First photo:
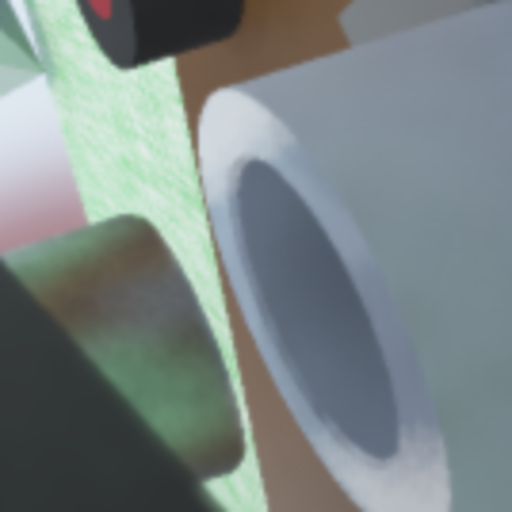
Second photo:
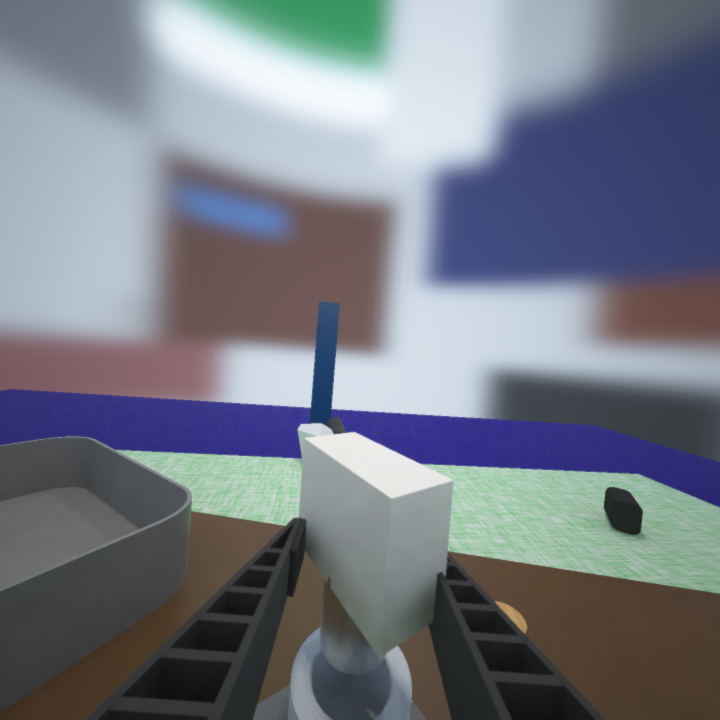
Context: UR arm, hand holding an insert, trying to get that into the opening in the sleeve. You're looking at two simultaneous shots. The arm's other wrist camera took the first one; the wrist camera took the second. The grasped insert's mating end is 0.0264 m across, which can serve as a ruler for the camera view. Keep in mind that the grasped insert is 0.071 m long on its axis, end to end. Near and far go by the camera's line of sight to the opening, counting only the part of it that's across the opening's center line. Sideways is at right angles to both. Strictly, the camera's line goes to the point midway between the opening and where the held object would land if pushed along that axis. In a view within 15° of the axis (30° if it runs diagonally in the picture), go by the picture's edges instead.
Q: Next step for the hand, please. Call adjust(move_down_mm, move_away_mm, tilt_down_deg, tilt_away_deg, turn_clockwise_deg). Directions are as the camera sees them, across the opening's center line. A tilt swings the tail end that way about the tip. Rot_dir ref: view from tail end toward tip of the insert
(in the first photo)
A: adjust(0.7, -1.2, 0, 0, 0)
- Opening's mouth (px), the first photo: [303, 306]
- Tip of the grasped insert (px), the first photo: [184, 335]
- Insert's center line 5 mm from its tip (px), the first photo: [137, 350]
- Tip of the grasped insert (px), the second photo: [354, 639]
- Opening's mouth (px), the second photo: [351, 673]
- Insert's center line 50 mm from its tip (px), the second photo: [363, 511]
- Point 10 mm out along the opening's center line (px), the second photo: [353, 648]
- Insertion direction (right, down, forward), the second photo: [-0.08, 1.00, 0.03]
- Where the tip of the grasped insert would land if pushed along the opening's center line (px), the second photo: [351, 669]
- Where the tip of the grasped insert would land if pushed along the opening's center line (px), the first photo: [296, 300]
